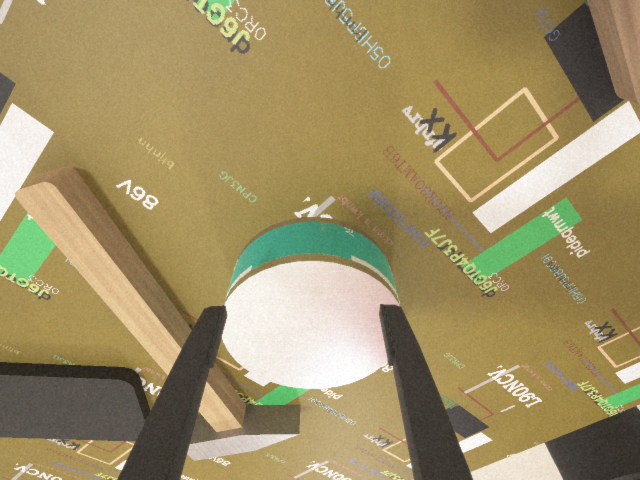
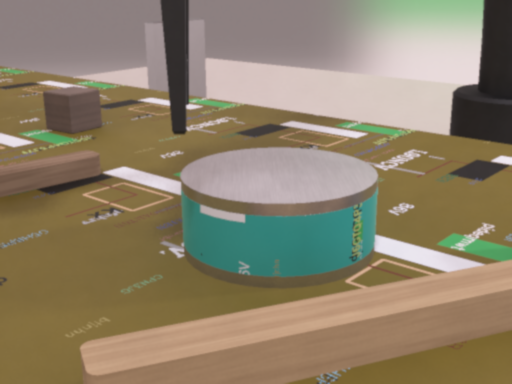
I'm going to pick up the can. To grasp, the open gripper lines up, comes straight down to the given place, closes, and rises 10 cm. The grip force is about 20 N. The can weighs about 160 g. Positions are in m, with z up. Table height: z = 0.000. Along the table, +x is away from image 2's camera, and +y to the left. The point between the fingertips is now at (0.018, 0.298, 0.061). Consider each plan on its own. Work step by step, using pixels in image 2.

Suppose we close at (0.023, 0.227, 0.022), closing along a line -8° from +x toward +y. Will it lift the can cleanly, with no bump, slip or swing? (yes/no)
Open fingertips: (348, 220) and (349, 181)
Their height above the table: 0.022 m
Way in: a finger hits the can at (355, 192).
Answer: no

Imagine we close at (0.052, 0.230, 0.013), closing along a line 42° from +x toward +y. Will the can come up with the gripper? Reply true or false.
Open fingertips: (295, 185) and (378, 210)
Their height above the table: 0.013 m
Way in: clear.
The fingers overlap it by 0.022 m from their tips.
They only catch its edge, so the first finger pushes it aside.
Answer: false
